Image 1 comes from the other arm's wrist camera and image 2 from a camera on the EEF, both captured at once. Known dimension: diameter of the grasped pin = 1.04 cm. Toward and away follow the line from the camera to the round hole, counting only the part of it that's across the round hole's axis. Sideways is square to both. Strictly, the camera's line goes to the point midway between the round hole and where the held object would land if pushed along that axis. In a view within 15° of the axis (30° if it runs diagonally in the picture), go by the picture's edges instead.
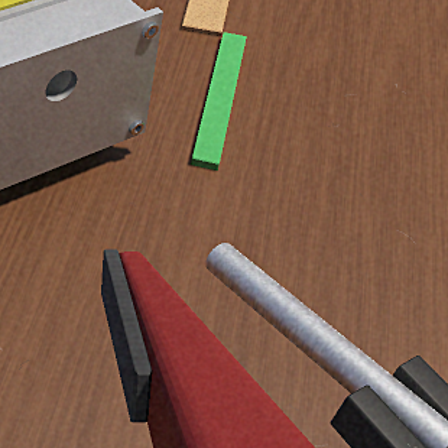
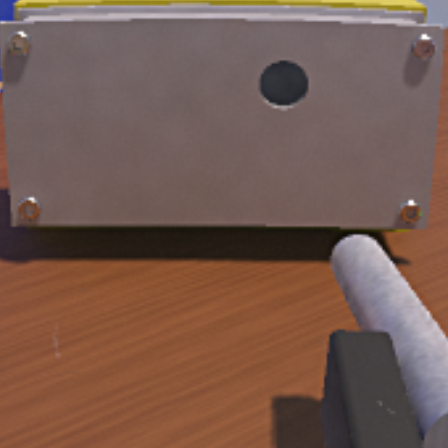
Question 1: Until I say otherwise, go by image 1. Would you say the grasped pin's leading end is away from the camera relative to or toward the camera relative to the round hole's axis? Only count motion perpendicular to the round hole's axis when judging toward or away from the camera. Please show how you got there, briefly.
Image 1: leading end at [218, 257], round hole at [61, 85]
Image 2: leading end at [357, 261], round hole at [283, 85]
Let g be the gap along the axis, d the offset away from image 1's camera, and s the offset to the right in image 1
s ≈ -2.5 mm
In image 1 it looks 71.4 mm out along the axis: 0.77 g + 0.64 d = 71.4
In image 2 it looks 36.0 mm out along the axis: 0.23 g + 0.94 d - 0.25 s = 36.0
Solving: g = 77.1 mm, d = 18.8 mm
=> Away

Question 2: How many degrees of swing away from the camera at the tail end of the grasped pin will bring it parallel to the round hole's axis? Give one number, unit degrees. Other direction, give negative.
7

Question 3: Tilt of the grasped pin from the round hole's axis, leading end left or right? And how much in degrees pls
Left, 5°
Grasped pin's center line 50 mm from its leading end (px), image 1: [346, 363]
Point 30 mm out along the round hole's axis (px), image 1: [111, 135]
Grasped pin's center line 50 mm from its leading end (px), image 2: [410, 350]
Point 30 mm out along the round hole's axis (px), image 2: [293, 112]
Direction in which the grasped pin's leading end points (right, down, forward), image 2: [0.03, -0.36, 0.93]
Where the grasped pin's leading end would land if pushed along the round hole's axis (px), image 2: [315, 147]
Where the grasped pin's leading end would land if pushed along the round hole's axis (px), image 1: [79, 114]

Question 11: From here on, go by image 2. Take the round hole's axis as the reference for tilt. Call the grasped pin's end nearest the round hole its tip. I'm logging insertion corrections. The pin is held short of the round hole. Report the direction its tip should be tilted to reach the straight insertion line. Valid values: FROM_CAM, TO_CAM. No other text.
TO_CAM

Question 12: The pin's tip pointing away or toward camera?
away
